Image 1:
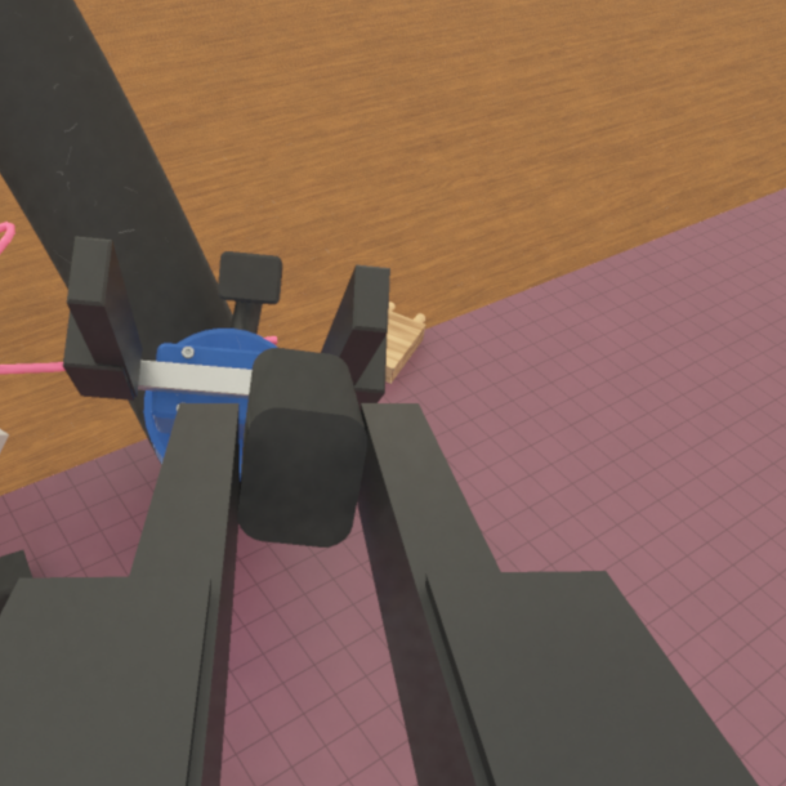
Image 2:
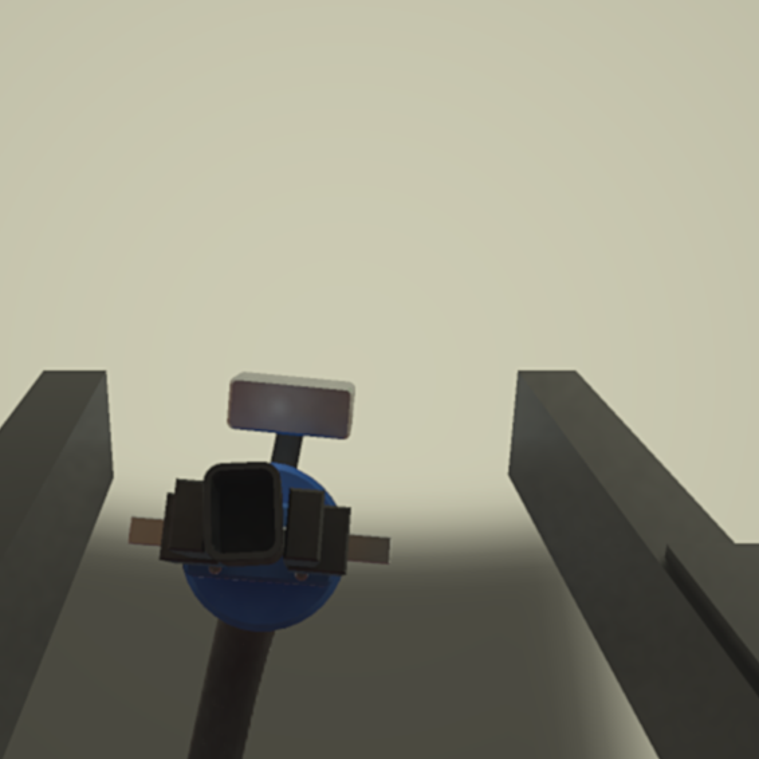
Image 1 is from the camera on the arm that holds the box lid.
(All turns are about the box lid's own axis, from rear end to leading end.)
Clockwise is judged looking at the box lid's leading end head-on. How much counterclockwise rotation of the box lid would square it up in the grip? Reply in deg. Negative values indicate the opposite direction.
-7

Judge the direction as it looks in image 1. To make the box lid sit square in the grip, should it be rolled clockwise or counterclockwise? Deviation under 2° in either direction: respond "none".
counterclockwise

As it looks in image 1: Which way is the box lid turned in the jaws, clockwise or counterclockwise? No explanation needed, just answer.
clockwise

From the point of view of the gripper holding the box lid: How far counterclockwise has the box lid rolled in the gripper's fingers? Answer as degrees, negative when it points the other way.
-7
